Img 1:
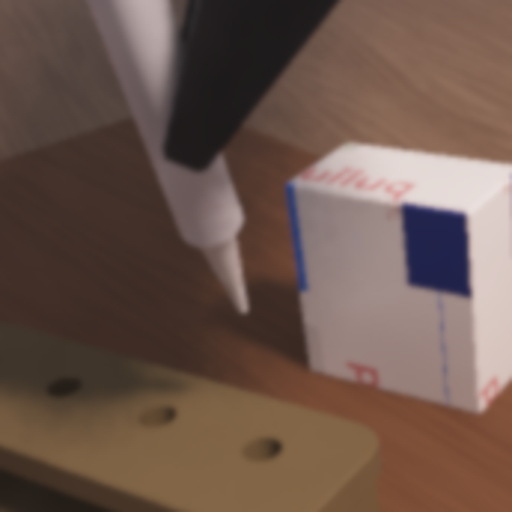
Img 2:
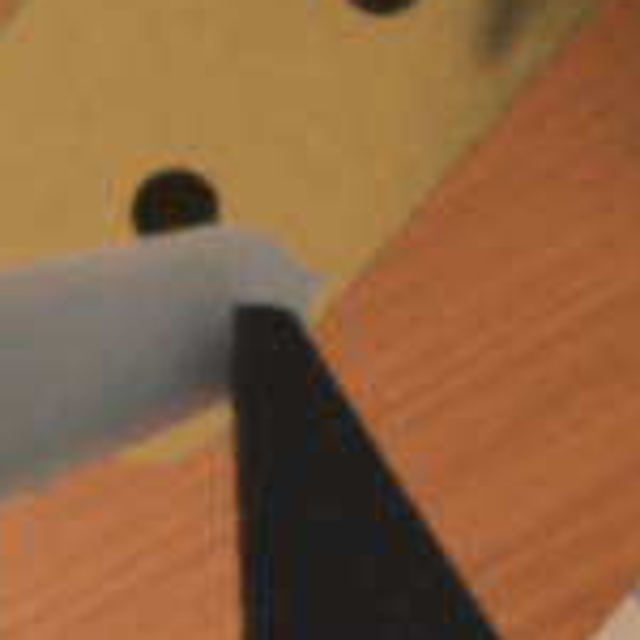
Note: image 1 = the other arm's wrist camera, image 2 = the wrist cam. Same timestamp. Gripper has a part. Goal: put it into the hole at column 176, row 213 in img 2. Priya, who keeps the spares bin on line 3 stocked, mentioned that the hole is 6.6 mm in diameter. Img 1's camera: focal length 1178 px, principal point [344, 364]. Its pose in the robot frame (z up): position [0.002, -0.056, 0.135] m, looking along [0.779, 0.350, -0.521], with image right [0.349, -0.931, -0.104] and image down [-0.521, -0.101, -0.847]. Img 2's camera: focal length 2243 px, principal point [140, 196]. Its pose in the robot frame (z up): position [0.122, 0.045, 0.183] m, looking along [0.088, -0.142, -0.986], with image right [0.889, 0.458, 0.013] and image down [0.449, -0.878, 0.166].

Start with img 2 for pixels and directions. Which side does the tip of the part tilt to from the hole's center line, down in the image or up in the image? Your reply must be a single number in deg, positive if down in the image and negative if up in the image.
6

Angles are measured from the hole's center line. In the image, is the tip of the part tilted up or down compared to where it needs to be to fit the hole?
down

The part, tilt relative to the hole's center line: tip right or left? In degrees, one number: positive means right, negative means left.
20

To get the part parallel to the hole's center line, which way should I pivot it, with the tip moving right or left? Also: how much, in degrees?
left, 20°

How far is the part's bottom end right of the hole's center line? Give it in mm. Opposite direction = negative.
8.3

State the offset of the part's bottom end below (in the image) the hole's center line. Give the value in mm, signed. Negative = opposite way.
0.4
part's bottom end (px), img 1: [243, 310]
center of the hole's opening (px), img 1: [262, 449]
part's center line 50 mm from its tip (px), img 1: [150, 57]
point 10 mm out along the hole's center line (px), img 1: [253, 398]
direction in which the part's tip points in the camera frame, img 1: [0.17, 0.60, 0.78]
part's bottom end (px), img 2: [319, 279]
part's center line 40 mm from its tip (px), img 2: [99, 350]
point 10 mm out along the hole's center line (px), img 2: [180, 239]
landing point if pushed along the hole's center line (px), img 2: [292, 219]
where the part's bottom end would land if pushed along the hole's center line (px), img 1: [262, 420]

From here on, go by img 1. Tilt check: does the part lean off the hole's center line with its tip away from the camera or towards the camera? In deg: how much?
away, 20°

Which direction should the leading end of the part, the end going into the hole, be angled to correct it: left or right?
left
